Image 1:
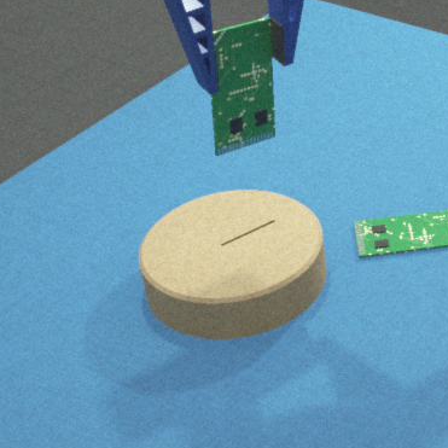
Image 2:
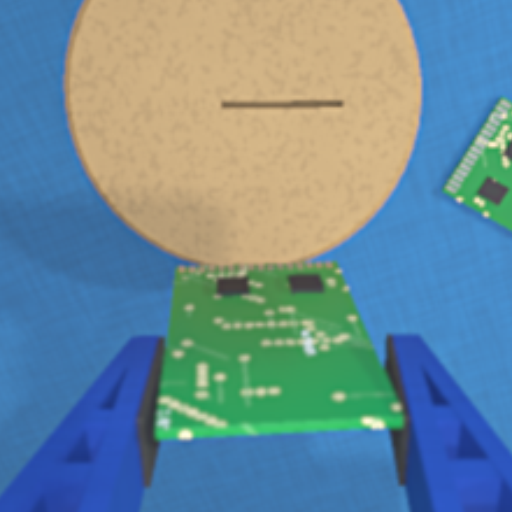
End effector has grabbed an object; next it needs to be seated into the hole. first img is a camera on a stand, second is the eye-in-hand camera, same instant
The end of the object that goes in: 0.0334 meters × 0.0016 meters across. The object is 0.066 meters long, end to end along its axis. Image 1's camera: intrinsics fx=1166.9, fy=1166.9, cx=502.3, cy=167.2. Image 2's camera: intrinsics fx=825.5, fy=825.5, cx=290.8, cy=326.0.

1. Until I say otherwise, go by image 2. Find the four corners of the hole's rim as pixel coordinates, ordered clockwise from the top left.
(220, 101), (343, 100), (343, 107), (221, 108)
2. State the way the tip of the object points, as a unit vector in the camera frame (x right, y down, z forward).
[-0.09, -0.39, 0.91]
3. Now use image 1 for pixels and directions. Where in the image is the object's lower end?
(245, 145)
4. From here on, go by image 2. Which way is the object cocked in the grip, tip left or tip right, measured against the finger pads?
left
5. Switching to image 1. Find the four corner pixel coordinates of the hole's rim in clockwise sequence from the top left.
(220, 244), (274, 219), (275, 221), (222, 246)
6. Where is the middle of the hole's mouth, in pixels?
(248, 232)
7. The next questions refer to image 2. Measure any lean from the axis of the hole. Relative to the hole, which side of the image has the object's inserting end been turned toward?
Left
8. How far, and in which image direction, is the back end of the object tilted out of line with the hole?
4.9° to the right
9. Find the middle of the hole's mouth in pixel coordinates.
(282, 104)
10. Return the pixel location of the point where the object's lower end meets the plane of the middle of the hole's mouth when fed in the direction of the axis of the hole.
(265, 185)
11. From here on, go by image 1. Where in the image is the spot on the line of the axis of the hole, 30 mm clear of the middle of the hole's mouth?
(241, 188)
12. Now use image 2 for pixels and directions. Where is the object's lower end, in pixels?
(256, 267)
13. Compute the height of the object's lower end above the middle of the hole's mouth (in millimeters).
71 mm
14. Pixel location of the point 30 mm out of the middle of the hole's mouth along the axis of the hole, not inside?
(281, 122)
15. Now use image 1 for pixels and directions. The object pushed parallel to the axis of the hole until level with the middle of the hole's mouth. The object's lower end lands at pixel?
(262, 256)
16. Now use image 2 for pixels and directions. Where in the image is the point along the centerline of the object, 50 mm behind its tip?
(273, 375)
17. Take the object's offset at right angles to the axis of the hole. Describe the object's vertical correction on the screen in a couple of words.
Move it up
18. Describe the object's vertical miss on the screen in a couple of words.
Too far down
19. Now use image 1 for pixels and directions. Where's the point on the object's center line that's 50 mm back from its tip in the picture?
(240, 56)
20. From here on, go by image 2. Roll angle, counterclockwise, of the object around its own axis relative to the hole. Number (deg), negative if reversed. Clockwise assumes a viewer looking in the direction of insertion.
0.0
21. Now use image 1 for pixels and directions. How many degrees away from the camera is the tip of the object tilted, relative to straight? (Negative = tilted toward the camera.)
-2.2°
